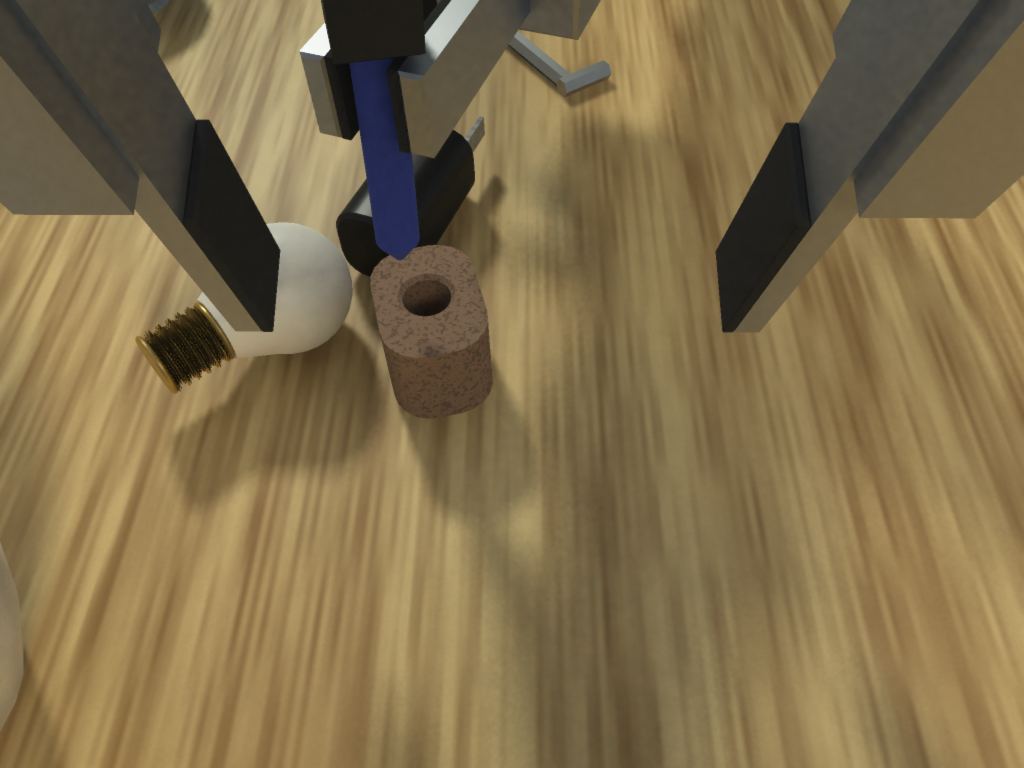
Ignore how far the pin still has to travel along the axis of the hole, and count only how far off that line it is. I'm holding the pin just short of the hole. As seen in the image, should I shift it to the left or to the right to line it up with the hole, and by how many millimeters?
To the right, 4.6 mm
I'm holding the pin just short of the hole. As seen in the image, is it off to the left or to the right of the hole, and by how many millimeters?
To the left, 4.6 mm
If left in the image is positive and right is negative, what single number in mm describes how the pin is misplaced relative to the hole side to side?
+4.6 mm
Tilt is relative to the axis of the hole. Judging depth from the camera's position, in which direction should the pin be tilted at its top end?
Away from the camera's position
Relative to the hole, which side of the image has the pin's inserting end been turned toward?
Left
